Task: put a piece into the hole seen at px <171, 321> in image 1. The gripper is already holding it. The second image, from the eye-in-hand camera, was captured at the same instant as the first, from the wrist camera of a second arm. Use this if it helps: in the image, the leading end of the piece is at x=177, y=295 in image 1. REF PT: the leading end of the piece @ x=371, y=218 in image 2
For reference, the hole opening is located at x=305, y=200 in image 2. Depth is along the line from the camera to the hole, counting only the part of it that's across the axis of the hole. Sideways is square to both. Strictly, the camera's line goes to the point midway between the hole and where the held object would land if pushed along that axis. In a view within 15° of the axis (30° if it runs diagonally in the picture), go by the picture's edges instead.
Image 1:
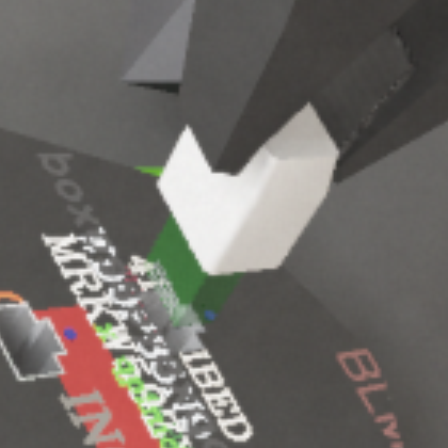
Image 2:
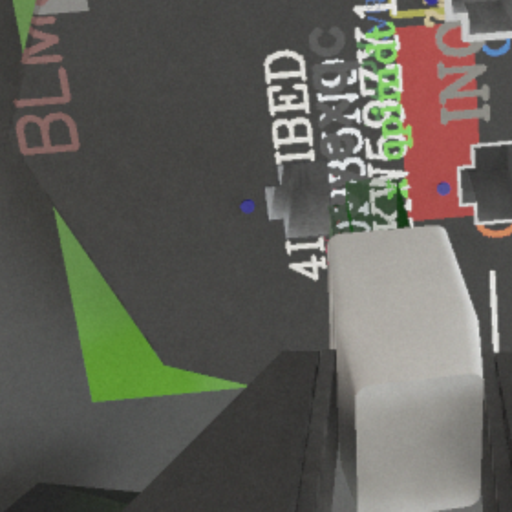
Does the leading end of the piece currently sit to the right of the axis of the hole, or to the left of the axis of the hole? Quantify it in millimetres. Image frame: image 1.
left, 2 mm
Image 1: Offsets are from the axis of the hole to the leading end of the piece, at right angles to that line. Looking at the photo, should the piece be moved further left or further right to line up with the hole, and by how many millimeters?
Further right, 2 mm
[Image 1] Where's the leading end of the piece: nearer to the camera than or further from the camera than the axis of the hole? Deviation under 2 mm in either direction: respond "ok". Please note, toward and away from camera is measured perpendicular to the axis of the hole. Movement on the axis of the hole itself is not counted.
nearer
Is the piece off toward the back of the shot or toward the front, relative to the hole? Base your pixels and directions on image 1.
Toward the front
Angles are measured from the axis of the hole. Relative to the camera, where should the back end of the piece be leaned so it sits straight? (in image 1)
Away from the camera
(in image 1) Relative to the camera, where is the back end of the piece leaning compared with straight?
Toward the camera
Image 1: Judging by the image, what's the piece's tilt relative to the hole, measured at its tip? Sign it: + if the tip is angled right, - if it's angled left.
4°
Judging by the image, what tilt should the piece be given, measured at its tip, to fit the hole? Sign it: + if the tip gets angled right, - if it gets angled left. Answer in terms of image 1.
-4°
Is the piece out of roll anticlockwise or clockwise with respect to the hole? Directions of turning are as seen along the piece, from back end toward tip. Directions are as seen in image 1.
clockwise
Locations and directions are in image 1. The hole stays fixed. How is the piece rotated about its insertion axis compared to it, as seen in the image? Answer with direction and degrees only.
clockwise 4 degrees
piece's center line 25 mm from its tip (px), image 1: x=247, y=174
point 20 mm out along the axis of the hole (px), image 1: x=232, y=238
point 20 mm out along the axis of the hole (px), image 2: x=295, y=286
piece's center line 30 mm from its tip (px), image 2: x=409, y=397
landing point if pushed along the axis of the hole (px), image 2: x=369, y=167
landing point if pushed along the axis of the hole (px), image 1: x=136, y=350
